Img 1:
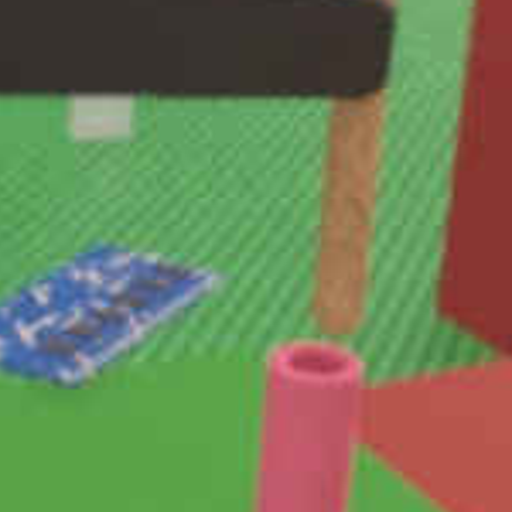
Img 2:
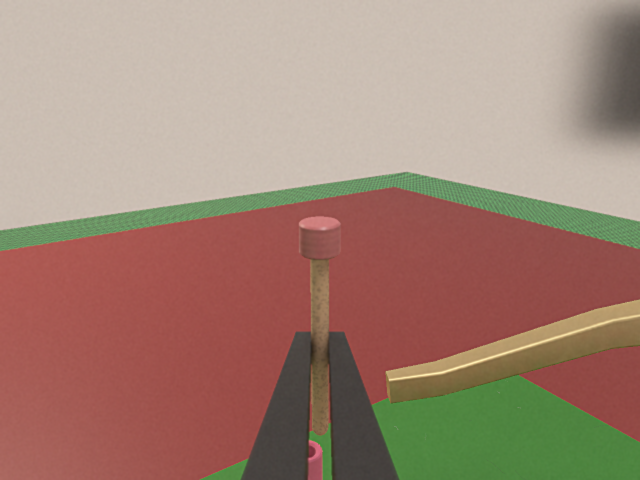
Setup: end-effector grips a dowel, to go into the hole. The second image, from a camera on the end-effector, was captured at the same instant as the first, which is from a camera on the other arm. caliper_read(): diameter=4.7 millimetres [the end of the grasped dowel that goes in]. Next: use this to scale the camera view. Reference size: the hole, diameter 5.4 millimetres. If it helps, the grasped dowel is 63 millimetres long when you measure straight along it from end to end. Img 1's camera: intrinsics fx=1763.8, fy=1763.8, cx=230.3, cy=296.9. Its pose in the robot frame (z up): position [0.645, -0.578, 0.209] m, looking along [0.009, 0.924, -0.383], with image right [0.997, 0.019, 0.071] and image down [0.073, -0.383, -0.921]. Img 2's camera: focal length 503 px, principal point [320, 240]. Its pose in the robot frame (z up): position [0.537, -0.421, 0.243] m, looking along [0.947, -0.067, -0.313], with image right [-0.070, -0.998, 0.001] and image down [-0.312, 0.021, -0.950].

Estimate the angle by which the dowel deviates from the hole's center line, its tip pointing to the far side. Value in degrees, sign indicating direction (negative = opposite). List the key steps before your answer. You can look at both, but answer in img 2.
Tip at [320, 433]
50 mm back along its center line: [319, 271]
If it were straight, that would be at [320, 271]
The difference has a component of 0.4 px to the near side
At about 1.46 px/mm, that's 0.4 / 1.46 = 0.3 mm
Its back end leans asin(0.3 / 50) = 0° that way
Final answer: 0
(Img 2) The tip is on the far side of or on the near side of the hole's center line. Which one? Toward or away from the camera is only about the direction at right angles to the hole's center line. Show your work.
Img 2: tip at [320, 433], hole at [306, 450]
Img 1: tip at [335, 334], hole at [315, 360]
Let g be the gap along the axis, d the offset away from img 2's camera, and s the offset to the right in img 2
s ≈ 3.9 mm
In img 2 it looks 4.4 mm out along the axis: 0.76 g + 0.65 d - 0.01 s = 4.4
In img 1 it looks 1.6 mm across the axis (right is positive): 1.0 d + 0.01 s = 1.6
Solving: g = 4.5 mm, d = 1.6 mm
Final answer: Far side
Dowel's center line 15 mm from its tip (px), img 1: [350, 179]
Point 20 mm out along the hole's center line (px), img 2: [306, 390]
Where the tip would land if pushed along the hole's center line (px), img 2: [320, 446]
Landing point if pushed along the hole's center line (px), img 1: [331, 379]
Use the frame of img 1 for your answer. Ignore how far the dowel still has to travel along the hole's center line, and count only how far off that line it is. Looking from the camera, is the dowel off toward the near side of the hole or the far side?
Near side
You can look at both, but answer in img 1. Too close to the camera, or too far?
Too close.
